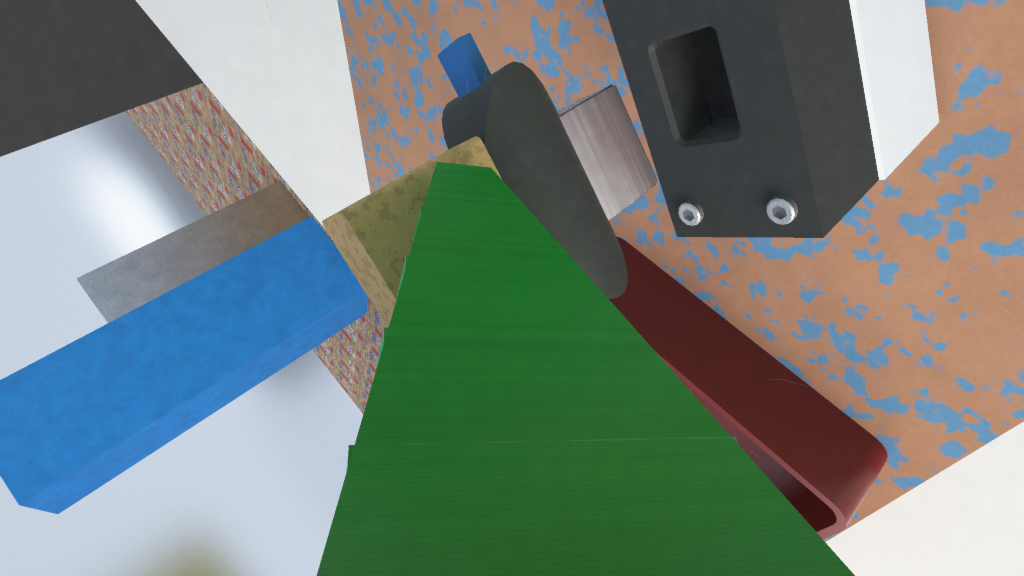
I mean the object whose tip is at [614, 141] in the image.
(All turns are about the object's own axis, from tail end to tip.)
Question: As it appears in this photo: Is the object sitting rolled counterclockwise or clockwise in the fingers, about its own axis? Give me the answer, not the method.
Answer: Clockwise

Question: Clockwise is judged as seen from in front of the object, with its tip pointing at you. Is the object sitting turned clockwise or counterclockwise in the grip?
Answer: Counterclockwise

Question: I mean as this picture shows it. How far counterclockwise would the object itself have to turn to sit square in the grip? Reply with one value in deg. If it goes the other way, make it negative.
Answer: 27

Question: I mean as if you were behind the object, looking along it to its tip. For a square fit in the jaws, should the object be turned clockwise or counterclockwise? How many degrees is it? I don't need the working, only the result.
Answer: Counterclockwise, 27°
